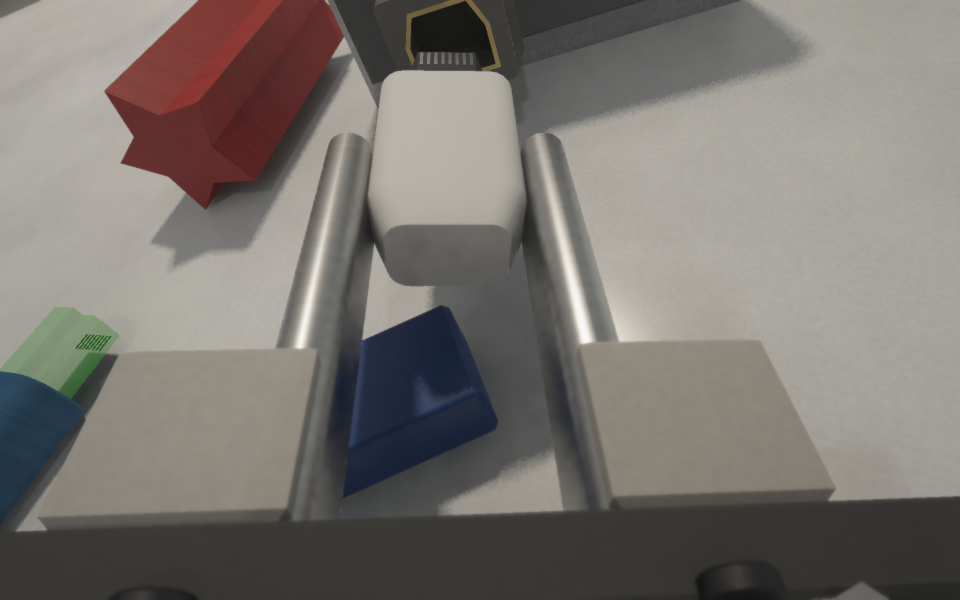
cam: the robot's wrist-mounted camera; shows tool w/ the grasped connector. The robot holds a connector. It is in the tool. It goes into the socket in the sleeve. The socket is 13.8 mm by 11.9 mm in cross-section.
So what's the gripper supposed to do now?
Swing the connector's rear end 3 degrees toward the viewer, pivoting on its tip. Turn it 18 degrees anticlockwise, as seen from its rear end. Shift the connector 0.001 m to the right and 0.003 m toward the viewer. Then push it straight in.
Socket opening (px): x=449, y=43
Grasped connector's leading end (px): x=446, y=83
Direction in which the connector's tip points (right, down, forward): [-0.04, -0.79, 0.62]
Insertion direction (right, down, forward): [-0.05, -0.75, 0.66]
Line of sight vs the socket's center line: 24 degrees
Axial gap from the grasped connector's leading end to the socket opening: 0.009 m
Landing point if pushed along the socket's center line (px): x=446, y=58
